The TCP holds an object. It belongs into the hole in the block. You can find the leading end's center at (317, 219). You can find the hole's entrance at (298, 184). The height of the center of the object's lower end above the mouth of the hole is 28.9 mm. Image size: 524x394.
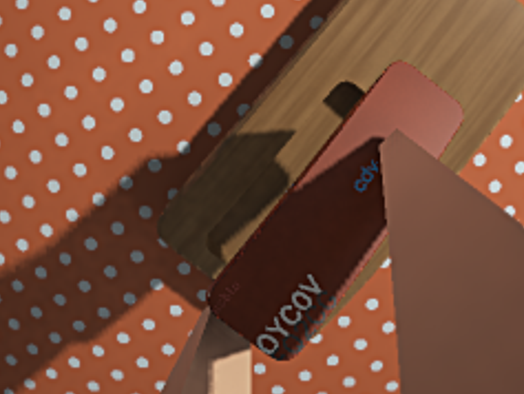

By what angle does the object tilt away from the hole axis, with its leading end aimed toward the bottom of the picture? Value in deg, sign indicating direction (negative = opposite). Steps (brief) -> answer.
Leading end at (317, 219)
20 mm back along its center line: (338, 208)
If it were straight, that would be at (327, 248)
The difference has a component of 37.2 px toward the top of the picture
At about 5.0 px/mm, that's 37.2 / 5.0 = 7.4 mm
Its rear end leans asin(7.4 / 20) = 22° that way, so its leading end points toward the bottom of the picture
=> 22

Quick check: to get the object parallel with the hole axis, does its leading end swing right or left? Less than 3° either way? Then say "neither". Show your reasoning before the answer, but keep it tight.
Leading end at (317, 219)
20 mm back along its center line: (338, 208)
If it were straight, that would be at (327, 248)
The difference has a component of 11.2 px right
At about 5.28 px/mm, that's 11.2 / 5.28 = 2.1 mm
Its rear end leans asin(2.1 / 20) = 6° that way, so its leading end points left
=> Right

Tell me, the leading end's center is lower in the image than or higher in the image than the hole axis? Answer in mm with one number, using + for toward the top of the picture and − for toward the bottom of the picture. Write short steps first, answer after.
Leading end at (317, 219), hole at (298, 184)
Gap along the axis ≈ 28.9 mm
Pushed straight in, it lands at (306, 190)
Its miss has a component of 6.4 px toward the bottom of the picture
Scale that way ≈ 3.6 px/mm
Offset = 6.4 / 3.6 = 1.8 mm
=> -1.8
